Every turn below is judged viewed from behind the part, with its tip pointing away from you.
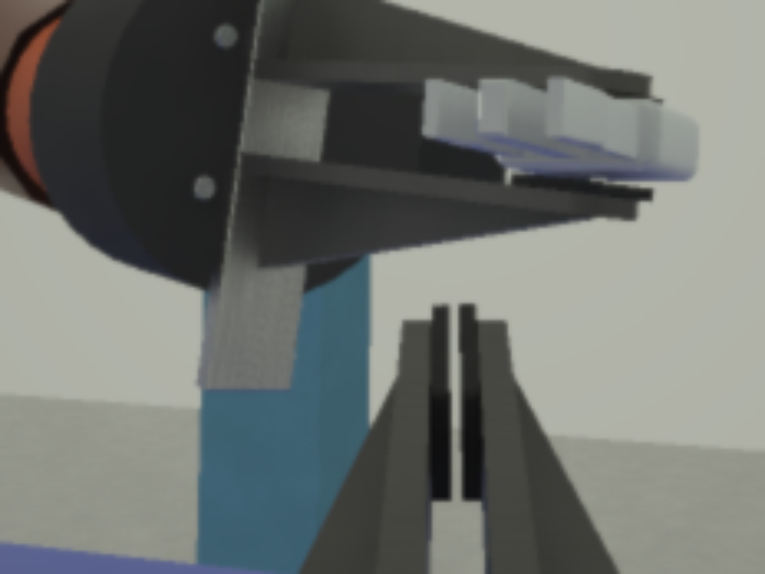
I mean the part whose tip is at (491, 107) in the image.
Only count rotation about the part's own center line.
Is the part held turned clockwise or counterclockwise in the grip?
Clockwise

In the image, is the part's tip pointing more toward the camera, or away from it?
Toward
